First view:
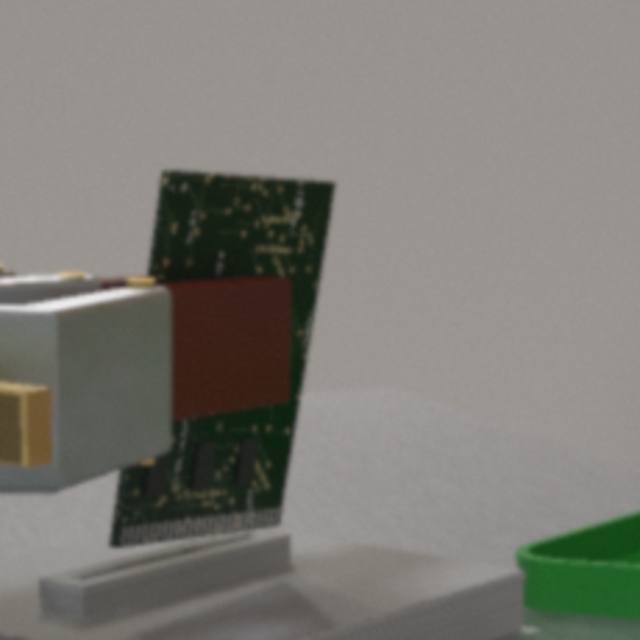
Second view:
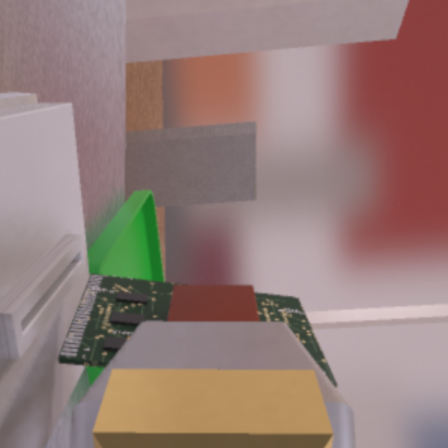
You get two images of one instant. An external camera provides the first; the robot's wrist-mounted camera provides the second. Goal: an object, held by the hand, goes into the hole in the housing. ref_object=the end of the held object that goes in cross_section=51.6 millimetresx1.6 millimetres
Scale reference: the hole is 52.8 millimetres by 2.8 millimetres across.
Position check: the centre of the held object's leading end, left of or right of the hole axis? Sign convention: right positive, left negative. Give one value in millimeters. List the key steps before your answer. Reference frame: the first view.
Leading end at (198, 536), hole at (170, 555)
Gap along the axis ≈ 4.8 mm
Pushed straight in, it lands at (198, 560)
Its miss has a component of 28.2 px right
Scale that way ≈ 5.1 px/mm
Offset = 28.2 / 5.1 = 5.5 mm
Final answer: 5.5
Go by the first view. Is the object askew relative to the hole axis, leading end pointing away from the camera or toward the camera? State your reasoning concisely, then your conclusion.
If it were straight, the object would be seen about 78° from end-on
It's seen about 77° from end-on
Its back end leans 78 - 77 = 1° toward the camera, so its leading end points away from the camera
Final answer: Away
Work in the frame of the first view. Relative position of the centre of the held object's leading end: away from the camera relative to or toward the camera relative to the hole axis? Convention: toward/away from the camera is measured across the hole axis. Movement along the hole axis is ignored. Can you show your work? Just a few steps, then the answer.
The first view: leading end at (198, 536), hole at (170, 555)
The second view: leading end at (76, 311), hole at (56, 286)
Let g be the gap along the axis, d the offset away from the first view's camera, and s the offset to the right in the first view
s ≈ 5.5 mm
In the first view it looks 3.6 mm out along the axis: 0.98 g + 0.21 d = 3.6
In the second view it looks 7.0 mm across the axis (down is positive): -0.89 d + 0.45 s = 7.0
Solving: g = 4.8 mm, d = -5.1 mm
Final answer: Toward
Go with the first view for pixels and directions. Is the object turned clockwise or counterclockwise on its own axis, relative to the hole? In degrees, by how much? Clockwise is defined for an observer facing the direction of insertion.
Counterclockwise, 2°
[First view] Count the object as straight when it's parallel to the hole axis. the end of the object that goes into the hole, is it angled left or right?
left
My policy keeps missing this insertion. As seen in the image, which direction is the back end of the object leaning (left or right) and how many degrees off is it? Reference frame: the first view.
Right, 9 degrees
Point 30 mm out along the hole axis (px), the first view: (167, 402)
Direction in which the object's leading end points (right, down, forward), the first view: [-0.17, 0.93, 0.32]
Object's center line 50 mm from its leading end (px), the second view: (251, 330)
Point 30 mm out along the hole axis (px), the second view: (165, 287)
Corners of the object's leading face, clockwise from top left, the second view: (90, 274), (90, 278), (58, 361), (58, 356)
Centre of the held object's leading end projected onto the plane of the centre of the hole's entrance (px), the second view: (59, 311)
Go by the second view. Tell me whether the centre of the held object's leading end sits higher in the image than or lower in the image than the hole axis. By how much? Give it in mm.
Lower, 6.9 mm
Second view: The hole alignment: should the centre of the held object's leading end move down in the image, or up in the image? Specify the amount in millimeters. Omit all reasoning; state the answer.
Up, 6.9 mm
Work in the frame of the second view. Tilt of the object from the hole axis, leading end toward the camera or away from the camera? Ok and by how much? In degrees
Toward, 8°
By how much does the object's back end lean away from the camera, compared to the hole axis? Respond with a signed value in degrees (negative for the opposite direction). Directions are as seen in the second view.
8
